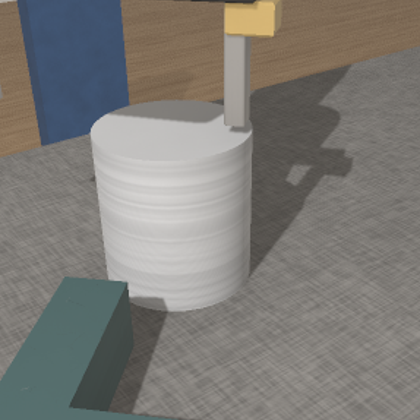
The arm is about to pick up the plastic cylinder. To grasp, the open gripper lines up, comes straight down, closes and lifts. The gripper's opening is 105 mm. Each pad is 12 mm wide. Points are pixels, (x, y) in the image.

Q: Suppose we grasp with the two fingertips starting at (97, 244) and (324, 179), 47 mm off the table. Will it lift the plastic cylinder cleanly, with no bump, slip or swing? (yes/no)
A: no
